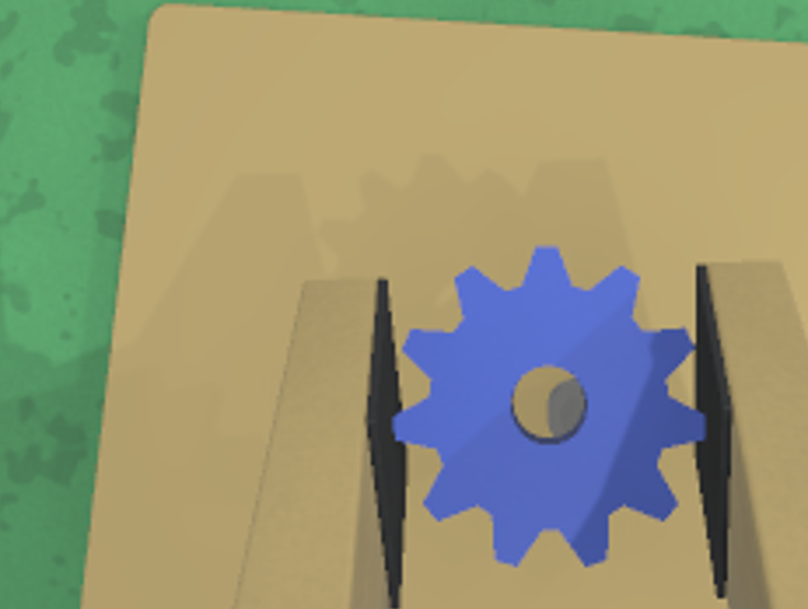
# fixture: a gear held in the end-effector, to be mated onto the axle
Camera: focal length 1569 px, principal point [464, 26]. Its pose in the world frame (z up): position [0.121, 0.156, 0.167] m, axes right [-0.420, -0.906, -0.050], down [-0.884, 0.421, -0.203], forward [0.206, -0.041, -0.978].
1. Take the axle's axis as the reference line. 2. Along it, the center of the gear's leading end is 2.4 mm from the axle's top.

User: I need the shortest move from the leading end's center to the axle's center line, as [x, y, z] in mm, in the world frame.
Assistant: [-2.8, -2.2, 0.0]
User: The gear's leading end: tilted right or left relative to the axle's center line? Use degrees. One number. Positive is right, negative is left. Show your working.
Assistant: Leading end at [548, 401]
10 mm back along its center line: [548, 404]
If it were straight, that would be at [548, 404]
The difference has a component of 0.0 px left
At about 10.62 px/mm, that's 0.0 / 10.62 = 0.0 mm
Its rear end leans asin(0.0 / 10) = 0° that way
Answer: 0
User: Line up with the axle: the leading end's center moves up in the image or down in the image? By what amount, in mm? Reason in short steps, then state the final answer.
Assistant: Leading end at [548, 401], axle at [580, 417]
Gap along the axis ≈ 2.4 mm
Pushed straight on, it lands at [548, 400]
Its miss has a component of 16.6 px up in the image
Scale that way ≈ 10.1 px/mm
Offset = 16.6 / 10.1 = 1.6 mm
Answer: down, 1.6 mm
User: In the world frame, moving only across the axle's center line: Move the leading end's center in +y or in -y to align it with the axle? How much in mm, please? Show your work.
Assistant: Move right ≈ 3.2 mm, along [-0.42, -0.91, 0.00]
Move down in the image ≈ 1.6 mm, along [-0.91, 0.42, 0.00]
y: 3.2 × -0.91 + 1.6 × 0.42 = -2.2 mm
Answer: -y, 2.2 mm
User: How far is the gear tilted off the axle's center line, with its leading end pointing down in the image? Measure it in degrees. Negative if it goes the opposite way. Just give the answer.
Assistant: 0
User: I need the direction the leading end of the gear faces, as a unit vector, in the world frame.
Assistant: [0.00, 0.00, -1.00]
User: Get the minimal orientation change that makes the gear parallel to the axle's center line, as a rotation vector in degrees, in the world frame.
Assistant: [0, 0, 0]
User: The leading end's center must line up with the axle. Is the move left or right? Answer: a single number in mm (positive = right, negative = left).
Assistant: 3.2
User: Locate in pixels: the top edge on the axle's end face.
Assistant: [580, 395]
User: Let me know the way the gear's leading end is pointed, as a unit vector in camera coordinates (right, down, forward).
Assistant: [0.05, 0.20, 0.98]
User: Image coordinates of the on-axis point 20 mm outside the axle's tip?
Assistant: [585, 426]
